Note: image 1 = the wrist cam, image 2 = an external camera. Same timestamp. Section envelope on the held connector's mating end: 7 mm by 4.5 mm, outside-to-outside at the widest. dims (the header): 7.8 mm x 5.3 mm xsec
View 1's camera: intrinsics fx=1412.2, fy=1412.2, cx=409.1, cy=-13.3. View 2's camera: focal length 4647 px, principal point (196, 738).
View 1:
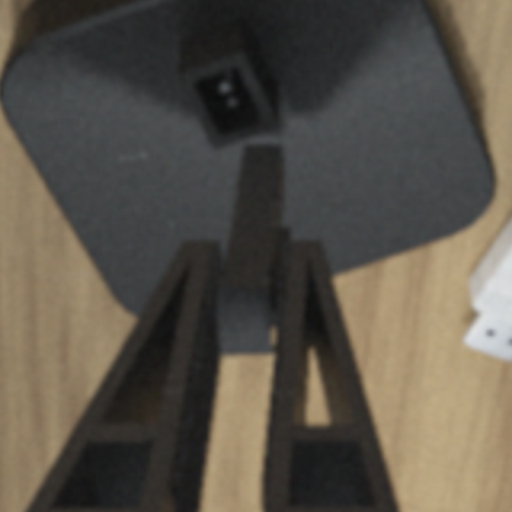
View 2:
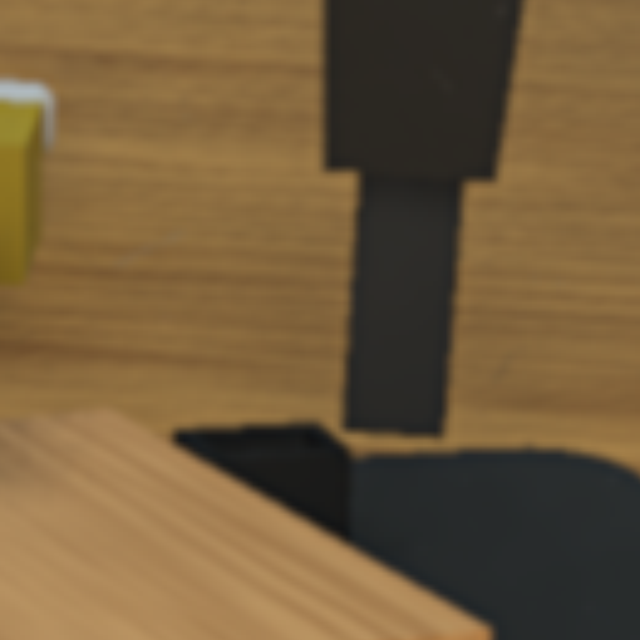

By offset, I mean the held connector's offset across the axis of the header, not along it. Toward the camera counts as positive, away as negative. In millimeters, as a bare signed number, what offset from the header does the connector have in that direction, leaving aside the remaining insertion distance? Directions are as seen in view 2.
-3.3
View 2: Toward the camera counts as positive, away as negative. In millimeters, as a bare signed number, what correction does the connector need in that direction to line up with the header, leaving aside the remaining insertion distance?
3.3
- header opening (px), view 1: (228, 102)
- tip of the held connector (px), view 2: (393, 426)
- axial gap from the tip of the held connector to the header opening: 0.3 mm
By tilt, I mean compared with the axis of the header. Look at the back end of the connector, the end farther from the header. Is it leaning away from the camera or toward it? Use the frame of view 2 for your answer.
Toward it
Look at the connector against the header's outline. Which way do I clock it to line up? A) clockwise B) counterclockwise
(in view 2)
B
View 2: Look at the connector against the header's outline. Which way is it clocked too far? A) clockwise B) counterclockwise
A
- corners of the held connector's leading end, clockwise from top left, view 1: (242, 142), (283, 142), (285, 193), (245, 194)
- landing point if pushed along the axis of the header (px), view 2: (393, 431)
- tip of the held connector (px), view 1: (264, 168)
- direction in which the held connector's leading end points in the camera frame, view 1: [-0.01, -0.49, 0.87]
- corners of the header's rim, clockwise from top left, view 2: (195, 432), (306, 426), (330, 447), (217, 453)
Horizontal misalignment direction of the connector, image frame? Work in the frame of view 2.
right
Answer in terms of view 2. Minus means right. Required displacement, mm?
8.7 mm
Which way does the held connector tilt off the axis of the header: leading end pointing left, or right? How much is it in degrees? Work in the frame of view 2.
left, 2°
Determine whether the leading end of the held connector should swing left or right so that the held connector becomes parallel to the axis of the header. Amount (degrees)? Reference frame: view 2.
right, 2°
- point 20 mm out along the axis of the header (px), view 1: (223, 214)
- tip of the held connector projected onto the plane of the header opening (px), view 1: (264, 166)
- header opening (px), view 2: (262, 439)
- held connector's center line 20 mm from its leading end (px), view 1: (248, 290)
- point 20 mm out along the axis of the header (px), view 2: (272, 142)
